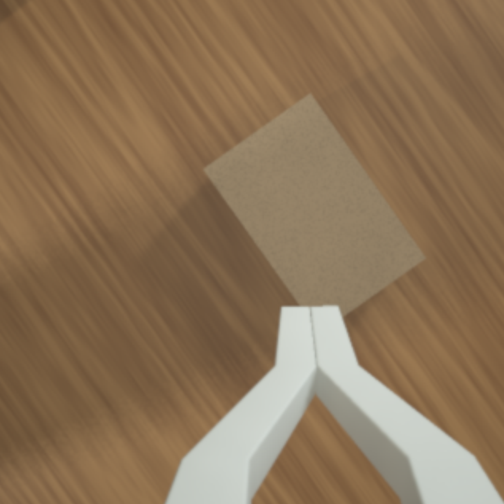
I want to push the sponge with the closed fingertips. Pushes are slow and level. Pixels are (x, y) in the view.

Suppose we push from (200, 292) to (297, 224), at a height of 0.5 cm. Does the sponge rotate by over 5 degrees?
No
